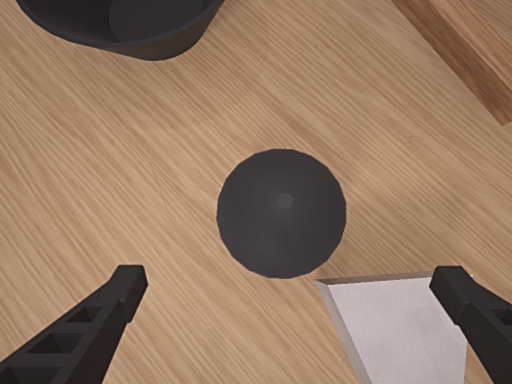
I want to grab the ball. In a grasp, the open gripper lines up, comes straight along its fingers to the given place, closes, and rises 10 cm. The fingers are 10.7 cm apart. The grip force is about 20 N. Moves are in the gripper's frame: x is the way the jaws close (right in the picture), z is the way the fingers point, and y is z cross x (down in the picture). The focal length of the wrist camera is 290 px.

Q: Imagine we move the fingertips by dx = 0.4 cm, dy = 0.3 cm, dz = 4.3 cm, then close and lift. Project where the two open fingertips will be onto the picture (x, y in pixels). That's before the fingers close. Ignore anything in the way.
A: (185, 220) and (394, 220)

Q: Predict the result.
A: It's held firmly, and lifts cleanly.
